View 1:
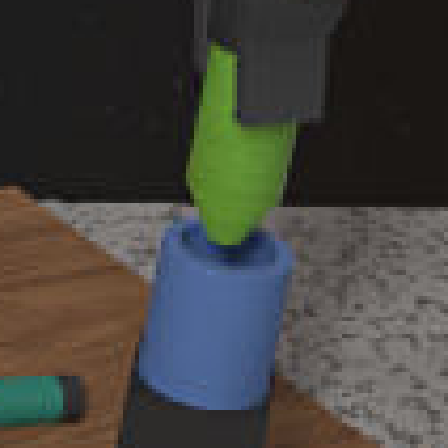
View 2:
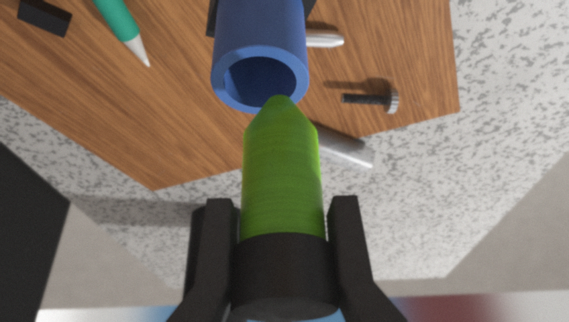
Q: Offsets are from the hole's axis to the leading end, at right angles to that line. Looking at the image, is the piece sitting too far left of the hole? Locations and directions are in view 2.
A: No
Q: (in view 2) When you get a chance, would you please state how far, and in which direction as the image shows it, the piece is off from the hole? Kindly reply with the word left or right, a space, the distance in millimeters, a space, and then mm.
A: right 7 mm
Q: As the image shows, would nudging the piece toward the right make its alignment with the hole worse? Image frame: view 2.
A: Yes
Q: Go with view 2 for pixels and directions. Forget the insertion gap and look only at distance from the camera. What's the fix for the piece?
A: Move it toward the camera.
